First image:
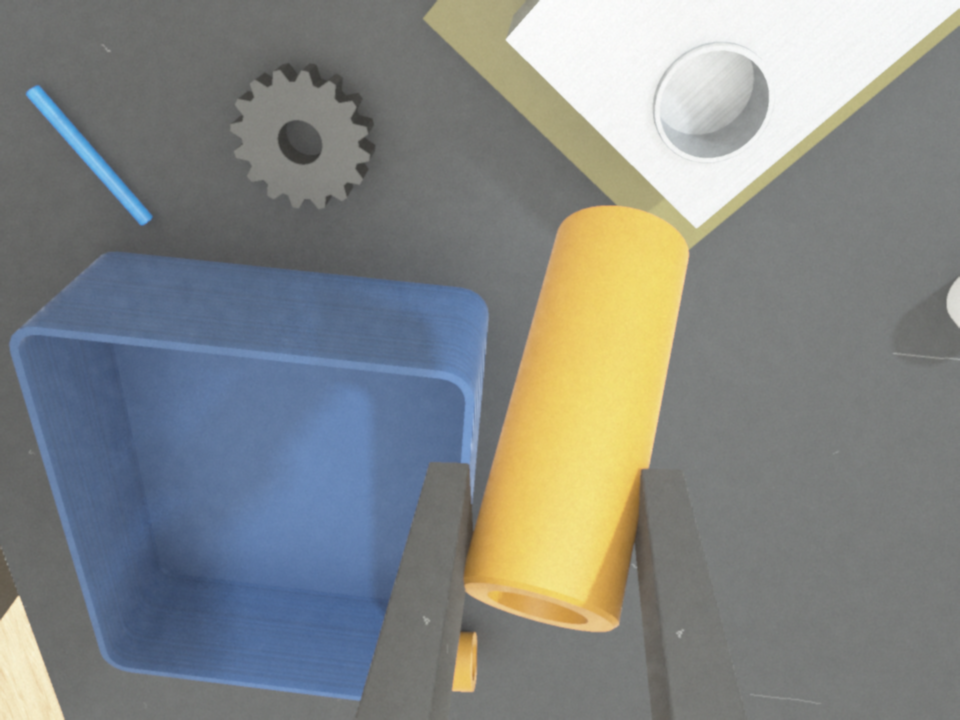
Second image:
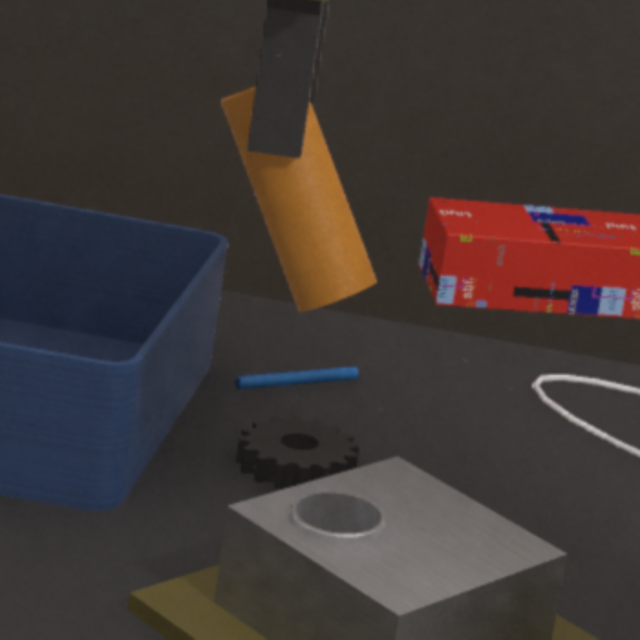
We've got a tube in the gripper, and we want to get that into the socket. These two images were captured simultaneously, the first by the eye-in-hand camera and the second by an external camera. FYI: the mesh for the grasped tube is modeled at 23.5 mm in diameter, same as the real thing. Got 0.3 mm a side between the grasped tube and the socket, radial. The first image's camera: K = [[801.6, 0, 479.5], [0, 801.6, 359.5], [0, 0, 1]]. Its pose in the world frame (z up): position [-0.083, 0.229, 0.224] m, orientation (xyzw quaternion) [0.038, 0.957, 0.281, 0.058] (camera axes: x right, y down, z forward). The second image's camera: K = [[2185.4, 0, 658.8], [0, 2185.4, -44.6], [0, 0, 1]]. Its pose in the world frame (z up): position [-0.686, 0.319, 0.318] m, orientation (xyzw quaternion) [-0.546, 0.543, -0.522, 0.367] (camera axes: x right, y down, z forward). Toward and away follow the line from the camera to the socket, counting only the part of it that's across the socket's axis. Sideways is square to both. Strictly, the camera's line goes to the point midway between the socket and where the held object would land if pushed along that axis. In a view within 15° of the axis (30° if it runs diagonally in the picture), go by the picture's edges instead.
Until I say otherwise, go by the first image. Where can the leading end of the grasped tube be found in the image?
(621, 248)
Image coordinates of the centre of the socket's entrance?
(713, 106)
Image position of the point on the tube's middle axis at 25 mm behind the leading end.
(592, 370)
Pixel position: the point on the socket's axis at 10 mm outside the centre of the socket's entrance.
(721, 119)
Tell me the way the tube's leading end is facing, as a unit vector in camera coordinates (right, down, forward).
[0.26, -0.87, 0.43]
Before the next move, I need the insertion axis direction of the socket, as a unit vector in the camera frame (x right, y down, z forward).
[0.09, -0.54, 0.84]
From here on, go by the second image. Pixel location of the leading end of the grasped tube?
(337, 296)
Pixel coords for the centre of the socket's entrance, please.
(338, 512)
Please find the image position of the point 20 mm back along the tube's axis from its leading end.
(313, 230)
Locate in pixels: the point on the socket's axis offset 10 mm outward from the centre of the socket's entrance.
(343, 479)
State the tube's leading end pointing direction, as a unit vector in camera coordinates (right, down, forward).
[0.35, 0.94, 0.00]
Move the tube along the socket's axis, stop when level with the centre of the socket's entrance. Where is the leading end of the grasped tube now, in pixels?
(310, 472)
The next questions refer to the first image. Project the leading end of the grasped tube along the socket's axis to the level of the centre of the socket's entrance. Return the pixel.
(607, 149)
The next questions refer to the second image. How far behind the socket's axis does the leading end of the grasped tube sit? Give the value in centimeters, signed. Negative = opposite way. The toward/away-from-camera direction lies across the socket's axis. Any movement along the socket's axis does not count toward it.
2.33
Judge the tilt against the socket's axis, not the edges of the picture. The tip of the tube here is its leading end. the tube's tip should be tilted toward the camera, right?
no
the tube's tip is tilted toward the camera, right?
yes
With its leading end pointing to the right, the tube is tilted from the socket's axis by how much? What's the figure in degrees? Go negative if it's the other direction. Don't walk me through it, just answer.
29.0
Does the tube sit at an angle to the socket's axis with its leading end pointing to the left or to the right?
Right
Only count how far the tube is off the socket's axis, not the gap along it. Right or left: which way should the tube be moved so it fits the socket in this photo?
right
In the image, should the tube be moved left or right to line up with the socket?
Right
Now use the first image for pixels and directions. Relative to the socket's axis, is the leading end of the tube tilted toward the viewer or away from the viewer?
Toward
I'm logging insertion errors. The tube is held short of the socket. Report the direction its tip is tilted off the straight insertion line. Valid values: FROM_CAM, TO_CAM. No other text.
TO_CAM
